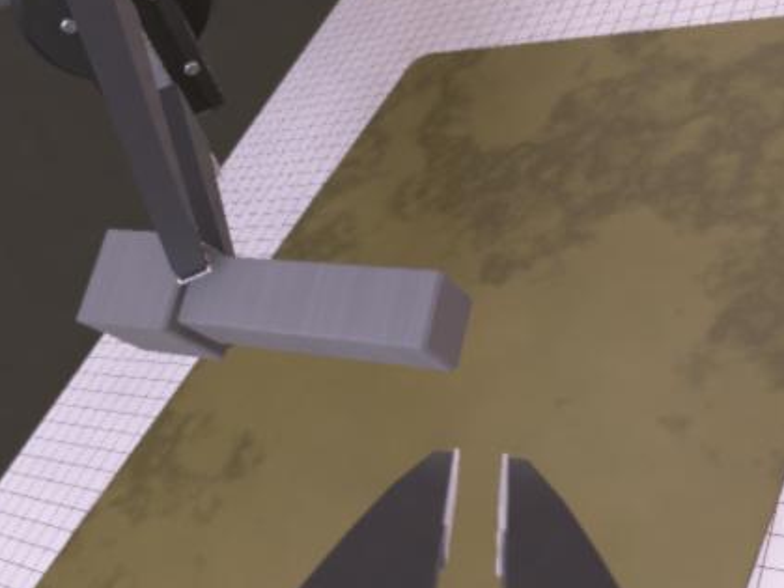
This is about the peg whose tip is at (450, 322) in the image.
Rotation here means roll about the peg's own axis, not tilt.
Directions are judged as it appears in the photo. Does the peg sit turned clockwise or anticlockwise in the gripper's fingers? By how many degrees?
anticlockwise, 15 degrees
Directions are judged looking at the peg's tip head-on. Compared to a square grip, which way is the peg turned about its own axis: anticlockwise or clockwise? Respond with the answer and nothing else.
anticlockwise
